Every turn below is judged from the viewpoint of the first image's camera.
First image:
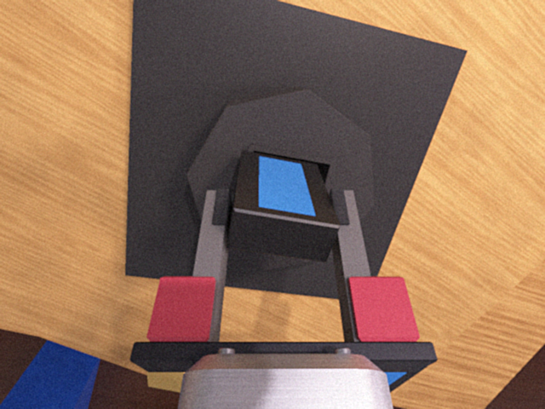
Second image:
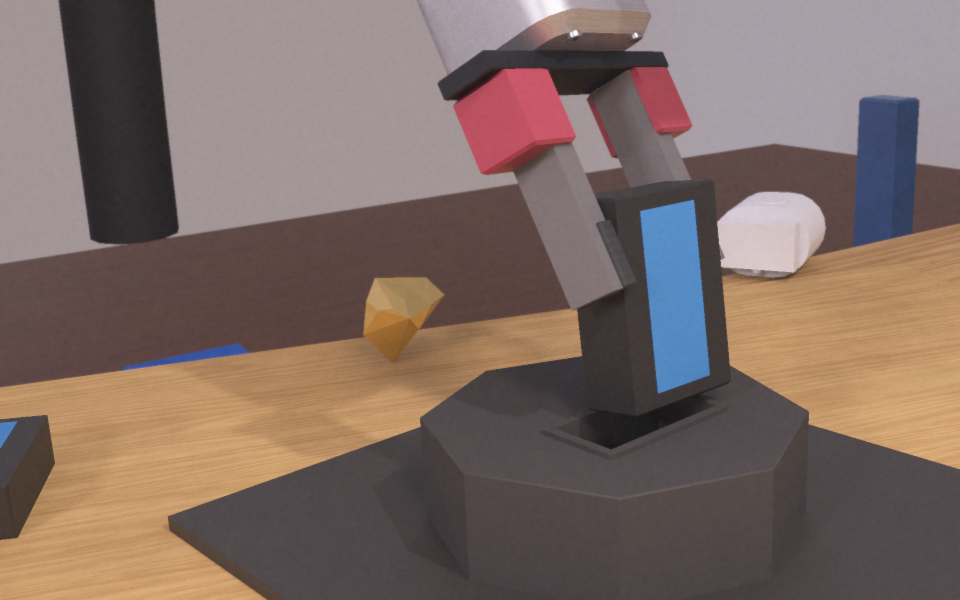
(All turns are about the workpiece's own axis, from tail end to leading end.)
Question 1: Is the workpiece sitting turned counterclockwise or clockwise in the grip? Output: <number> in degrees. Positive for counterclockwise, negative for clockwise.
-12
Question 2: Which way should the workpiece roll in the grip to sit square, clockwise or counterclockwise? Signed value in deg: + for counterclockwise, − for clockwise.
12
